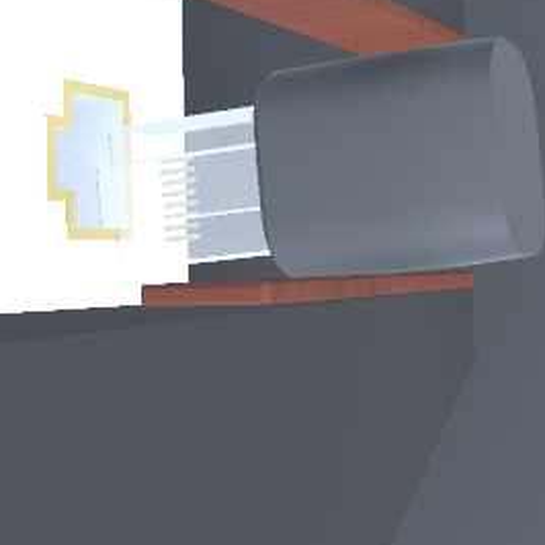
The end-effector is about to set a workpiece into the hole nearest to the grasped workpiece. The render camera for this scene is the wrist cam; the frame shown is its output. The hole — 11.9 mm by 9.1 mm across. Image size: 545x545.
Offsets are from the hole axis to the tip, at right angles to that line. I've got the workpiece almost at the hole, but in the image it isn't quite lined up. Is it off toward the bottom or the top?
bottom

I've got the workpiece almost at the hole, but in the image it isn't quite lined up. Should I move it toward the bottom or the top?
top

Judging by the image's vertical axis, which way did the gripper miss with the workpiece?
Down

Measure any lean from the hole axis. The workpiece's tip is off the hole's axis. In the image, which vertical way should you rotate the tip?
Up

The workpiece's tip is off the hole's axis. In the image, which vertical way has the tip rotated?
Down

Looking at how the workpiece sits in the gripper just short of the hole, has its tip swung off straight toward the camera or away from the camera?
Its tip has swung 4° toward the camera.

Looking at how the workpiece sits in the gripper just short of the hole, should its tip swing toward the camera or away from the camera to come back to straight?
Its tip should swing 4° away from the camera.

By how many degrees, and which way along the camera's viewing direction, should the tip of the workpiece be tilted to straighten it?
4° away from the camera

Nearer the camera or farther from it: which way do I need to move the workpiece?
Farther from it.

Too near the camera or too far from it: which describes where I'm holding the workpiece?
Too near the camera.
